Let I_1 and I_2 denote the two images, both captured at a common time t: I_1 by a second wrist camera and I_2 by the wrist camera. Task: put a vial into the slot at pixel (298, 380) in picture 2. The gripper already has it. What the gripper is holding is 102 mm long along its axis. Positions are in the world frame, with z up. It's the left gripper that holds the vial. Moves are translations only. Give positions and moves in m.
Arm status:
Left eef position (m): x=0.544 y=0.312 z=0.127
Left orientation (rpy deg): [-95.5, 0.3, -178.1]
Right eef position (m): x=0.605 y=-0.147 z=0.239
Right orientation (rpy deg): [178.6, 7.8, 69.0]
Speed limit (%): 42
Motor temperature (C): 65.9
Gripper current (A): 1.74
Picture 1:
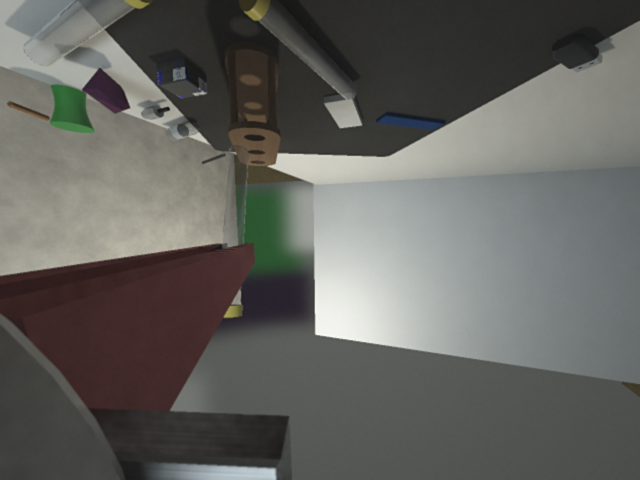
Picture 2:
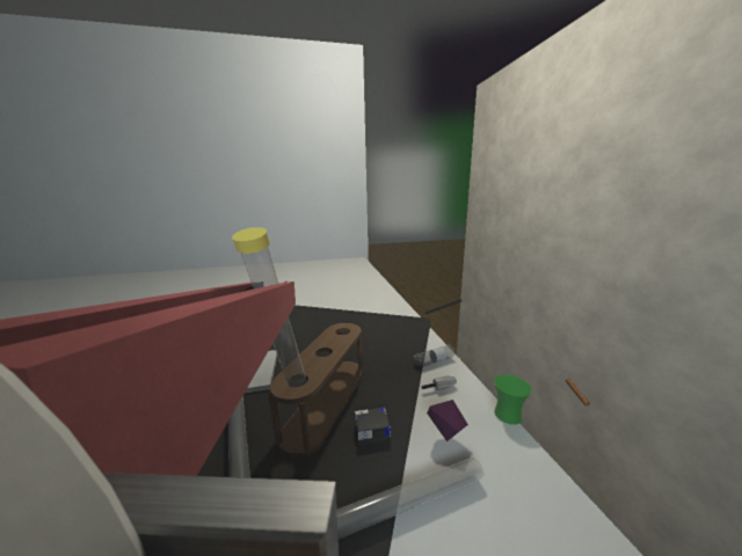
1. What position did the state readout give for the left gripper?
x=0.544 y=0.312 z=0.127

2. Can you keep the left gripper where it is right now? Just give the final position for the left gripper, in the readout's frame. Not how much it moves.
x=0.544 y=0.312 z=0.127
